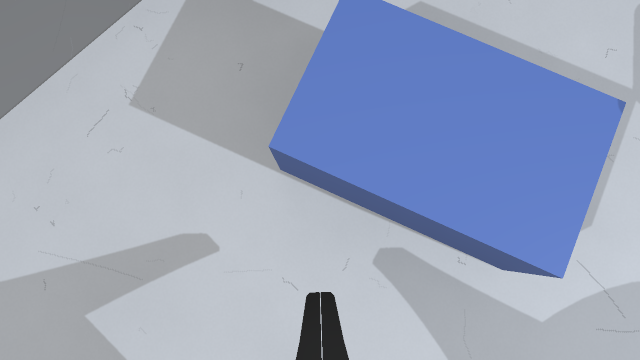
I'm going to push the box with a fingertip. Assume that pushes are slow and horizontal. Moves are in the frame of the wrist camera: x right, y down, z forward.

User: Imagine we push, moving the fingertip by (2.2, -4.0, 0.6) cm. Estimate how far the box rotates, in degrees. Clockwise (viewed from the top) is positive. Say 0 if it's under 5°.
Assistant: 10
